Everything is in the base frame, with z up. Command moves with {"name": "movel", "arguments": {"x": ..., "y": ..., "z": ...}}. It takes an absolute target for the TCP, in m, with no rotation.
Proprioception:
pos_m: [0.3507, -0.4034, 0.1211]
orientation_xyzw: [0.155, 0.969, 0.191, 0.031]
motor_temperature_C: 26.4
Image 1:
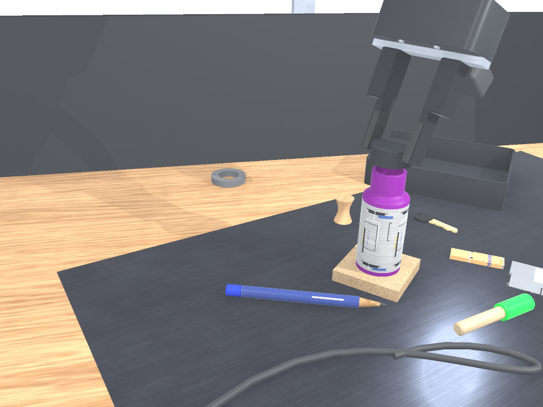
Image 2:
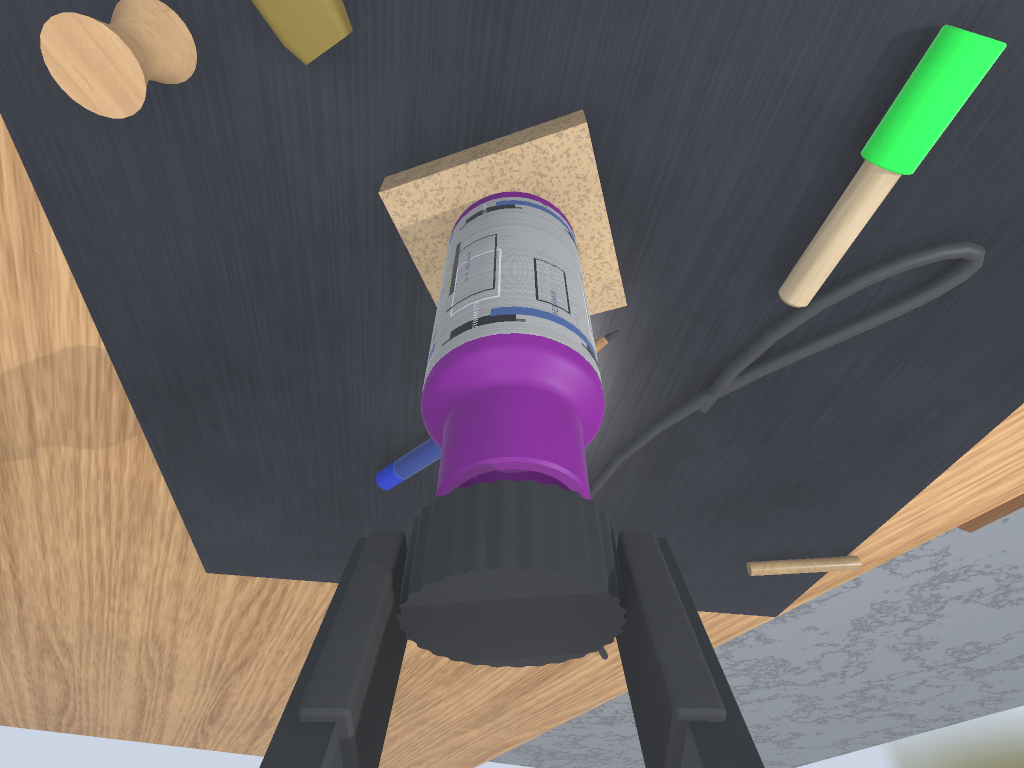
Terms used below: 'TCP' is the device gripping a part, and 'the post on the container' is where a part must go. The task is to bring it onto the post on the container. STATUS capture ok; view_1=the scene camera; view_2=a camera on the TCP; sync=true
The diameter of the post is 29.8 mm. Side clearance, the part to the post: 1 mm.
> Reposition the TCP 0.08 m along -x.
{"name": "movel", "arguments": {"x": 0.2707, "y": -0.4034, "z": 0.1211}}

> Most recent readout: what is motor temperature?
26.4 C
